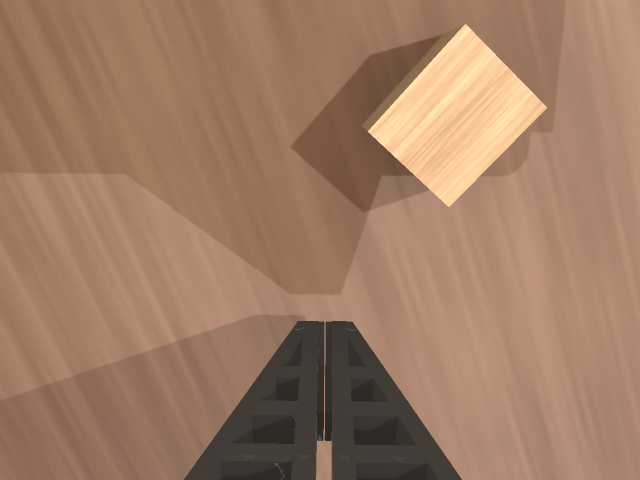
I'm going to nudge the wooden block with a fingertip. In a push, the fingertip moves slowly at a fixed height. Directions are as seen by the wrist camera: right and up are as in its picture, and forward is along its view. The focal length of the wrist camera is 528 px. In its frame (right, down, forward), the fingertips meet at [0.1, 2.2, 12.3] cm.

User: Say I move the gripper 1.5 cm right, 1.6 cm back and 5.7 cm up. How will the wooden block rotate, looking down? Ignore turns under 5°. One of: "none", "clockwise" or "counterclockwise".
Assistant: clockwise
